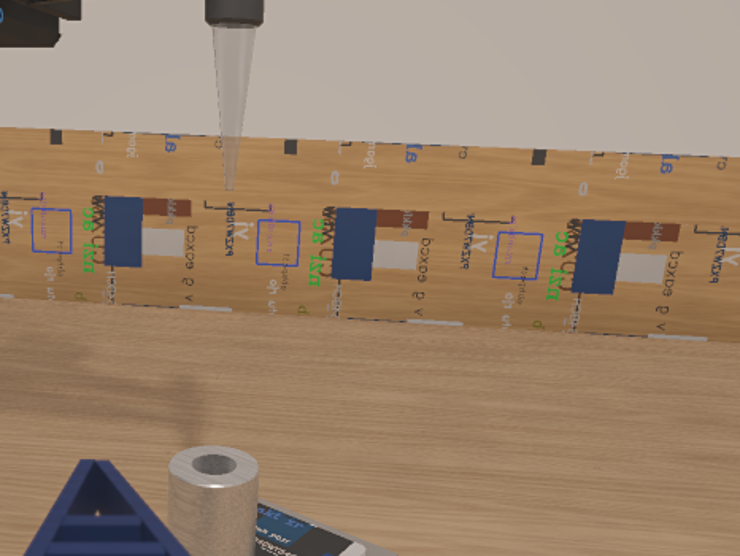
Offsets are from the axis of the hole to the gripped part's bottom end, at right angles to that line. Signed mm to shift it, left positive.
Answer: 1.4 mm

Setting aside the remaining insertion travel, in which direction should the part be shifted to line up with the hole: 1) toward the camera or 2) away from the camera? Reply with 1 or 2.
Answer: 2
